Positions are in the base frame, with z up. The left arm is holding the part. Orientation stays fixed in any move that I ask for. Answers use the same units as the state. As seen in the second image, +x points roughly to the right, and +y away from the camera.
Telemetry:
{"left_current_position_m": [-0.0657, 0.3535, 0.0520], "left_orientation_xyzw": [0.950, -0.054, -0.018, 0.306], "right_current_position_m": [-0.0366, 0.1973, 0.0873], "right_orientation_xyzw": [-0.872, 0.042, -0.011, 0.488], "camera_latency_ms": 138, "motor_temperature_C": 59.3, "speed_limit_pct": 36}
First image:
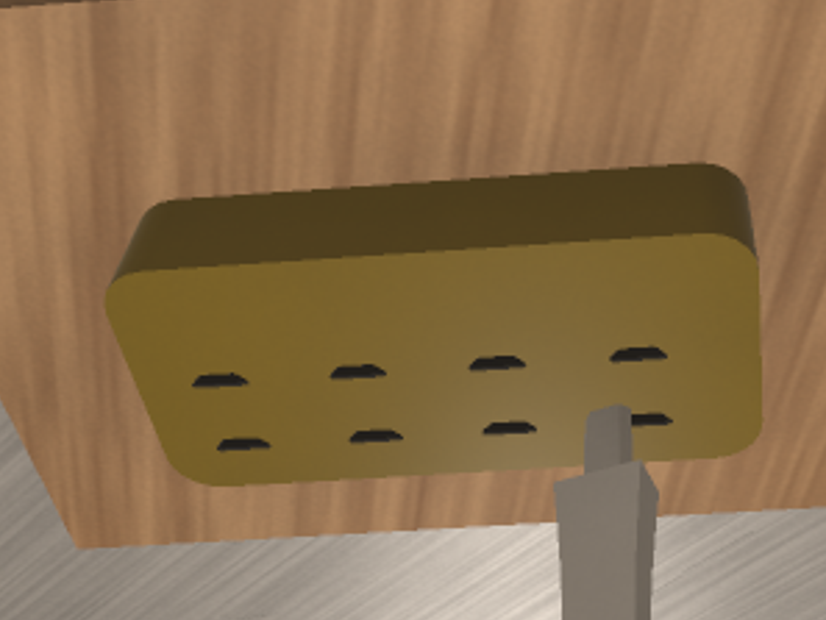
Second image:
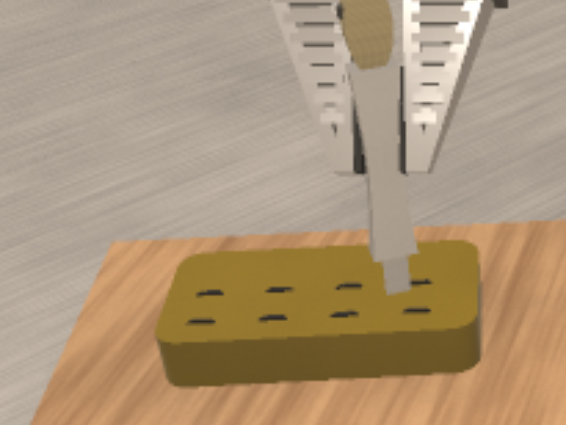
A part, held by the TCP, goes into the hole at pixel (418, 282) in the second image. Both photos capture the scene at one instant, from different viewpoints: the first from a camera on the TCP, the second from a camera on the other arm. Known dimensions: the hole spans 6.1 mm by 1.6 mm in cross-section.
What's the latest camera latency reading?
138 ms
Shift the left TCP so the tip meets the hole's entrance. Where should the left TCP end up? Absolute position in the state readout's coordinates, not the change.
[-0.0614, 0.3596, 0.0496]
